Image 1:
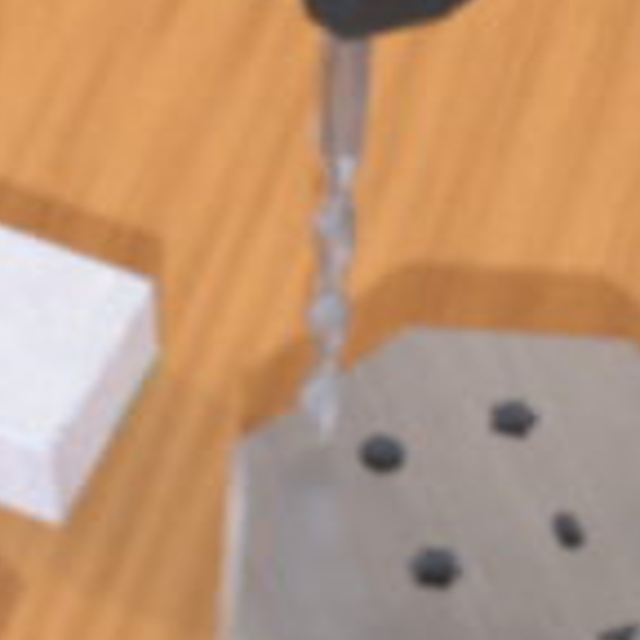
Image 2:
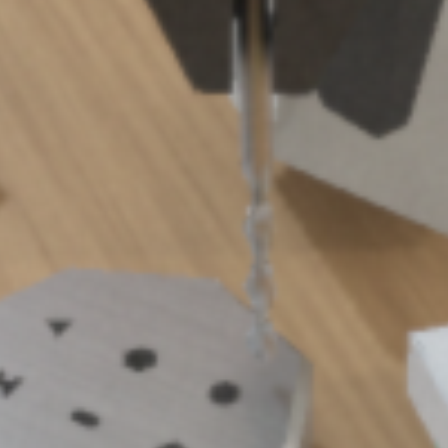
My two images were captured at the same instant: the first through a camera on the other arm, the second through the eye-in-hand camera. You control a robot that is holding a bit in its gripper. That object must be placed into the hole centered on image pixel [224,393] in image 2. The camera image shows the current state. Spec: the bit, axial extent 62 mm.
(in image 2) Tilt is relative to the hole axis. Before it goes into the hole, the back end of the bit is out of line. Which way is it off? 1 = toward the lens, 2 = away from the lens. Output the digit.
1
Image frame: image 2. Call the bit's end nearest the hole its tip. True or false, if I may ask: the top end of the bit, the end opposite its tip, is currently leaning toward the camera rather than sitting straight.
True
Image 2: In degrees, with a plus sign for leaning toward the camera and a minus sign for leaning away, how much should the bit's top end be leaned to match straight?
-2°
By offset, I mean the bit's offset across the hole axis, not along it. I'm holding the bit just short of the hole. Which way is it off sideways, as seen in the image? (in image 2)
Right.
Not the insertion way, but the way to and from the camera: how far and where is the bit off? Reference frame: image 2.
4 mm too far from the camera
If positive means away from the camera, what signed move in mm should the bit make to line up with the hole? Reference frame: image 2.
-4 mm
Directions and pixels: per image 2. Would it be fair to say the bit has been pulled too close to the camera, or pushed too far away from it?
pushed
